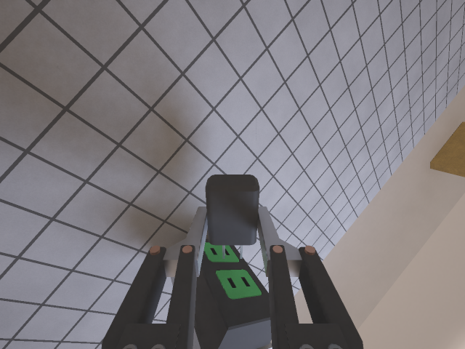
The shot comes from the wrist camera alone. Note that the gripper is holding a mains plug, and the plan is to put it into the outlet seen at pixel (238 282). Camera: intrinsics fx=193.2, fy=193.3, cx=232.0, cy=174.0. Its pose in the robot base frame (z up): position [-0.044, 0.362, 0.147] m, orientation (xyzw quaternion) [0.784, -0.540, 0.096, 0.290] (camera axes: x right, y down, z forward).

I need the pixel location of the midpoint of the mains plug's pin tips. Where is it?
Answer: (232, 255)
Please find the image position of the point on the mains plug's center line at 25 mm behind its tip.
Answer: (232, 228)
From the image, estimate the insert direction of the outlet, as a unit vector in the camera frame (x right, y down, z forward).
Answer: [-0.40, 0.90, 0.16]
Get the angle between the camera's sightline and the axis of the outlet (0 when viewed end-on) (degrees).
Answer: 55
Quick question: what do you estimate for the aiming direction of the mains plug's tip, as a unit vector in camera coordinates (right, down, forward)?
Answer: [0.00, 0.91, 0.41]
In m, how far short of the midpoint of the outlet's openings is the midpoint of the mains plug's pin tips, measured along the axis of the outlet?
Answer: 0.0124 m
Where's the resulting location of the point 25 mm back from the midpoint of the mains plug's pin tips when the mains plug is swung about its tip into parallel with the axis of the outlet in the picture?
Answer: (246, 226)
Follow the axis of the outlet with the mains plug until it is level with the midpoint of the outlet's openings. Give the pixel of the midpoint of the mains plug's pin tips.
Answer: (225, 269)
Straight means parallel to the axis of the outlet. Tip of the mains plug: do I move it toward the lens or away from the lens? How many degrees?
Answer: Toward the lens, 21°
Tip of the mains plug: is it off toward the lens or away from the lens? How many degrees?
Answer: Away from the lens, 21°
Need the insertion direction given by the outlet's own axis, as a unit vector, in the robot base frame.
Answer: [-1.00, 0.00, 0.00]
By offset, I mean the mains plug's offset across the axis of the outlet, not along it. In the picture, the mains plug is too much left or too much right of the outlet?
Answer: Too much left
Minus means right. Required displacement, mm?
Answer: -12.2 mm
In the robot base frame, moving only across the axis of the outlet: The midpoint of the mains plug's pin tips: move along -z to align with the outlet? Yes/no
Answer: no
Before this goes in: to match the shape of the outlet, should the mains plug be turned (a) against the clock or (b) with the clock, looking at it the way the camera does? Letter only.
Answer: a
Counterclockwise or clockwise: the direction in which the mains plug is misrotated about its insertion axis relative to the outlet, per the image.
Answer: clockwise
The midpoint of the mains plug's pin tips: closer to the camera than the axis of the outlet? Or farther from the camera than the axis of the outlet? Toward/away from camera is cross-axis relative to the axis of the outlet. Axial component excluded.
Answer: farther
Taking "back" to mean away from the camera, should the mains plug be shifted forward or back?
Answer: forward
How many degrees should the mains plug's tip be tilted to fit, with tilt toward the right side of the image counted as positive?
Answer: -17°
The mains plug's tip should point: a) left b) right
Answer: a
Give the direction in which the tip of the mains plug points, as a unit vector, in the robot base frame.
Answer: [-0.89, -0.46, -0.01]
